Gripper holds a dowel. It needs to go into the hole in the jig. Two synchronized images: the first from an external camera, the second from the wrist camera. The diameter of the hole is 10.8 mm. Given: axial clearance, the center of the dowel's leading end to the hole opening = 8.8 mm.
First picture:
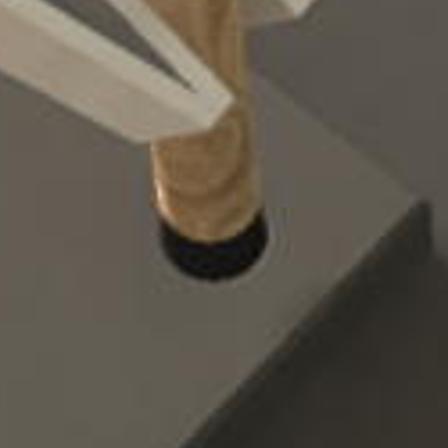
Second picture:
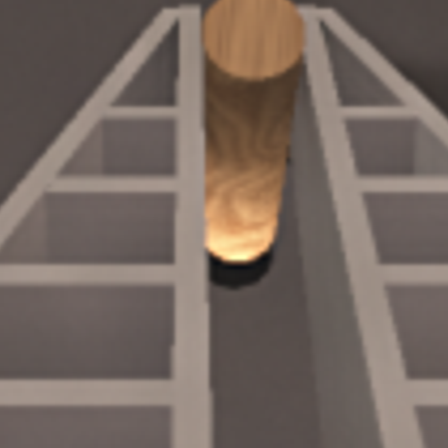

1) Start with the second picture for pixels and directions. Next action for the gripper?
It's lined up and straight, so slide it straight in.
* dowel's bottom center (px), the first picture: [209, 195]
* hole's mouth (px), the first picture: [215, 232]
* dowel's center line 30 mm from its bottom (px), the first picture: [190, 50]
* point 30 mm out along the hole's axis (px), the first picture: [197, 92]
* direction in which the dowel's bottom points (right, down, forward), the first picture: [0.01, 0.32, 0.95]
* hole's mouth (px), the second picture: [233, 248]
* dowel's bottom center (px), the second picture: [237, 223]
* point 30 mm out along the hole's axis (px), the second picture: [241, 155]
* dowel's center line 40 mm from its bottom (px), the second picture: [249, 78]
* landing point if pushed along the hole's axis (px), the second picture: [235, 247]
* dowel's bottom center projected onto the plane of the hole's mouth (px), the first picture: [214, 234]
